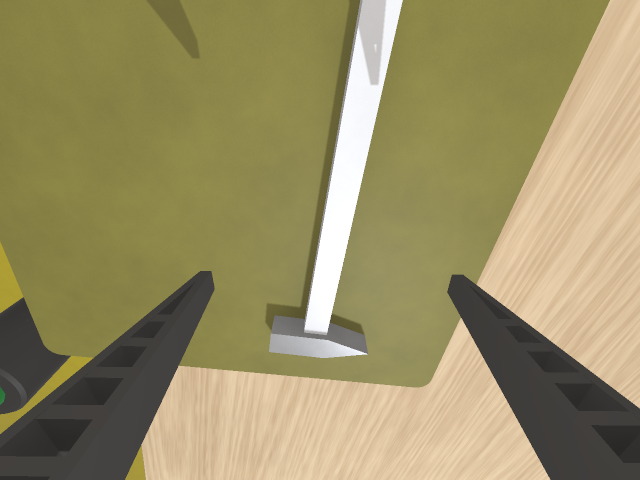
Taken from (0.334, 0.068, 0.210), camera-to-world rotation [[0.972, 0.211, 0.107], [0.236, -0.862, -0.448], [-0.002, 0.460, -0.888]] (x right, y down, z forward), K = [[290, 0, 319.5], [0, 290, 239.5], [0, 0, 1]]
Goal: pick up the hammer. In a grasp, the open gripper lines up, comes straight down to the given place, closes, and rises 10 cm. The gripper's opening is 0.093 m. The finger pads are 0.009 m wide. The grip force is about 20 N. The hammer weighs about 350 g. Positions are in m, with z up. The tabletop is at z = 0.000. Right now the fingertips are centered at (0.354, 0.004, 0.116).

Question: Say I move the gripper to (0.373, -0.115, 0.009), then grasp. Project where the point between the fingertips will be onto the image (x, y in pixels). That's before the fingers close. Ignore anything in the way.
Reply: (315, 320)

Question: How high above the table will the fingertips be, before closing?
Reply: 0.009 m

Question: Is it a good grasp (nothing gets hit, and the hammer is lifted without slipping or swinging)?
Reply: Yes.
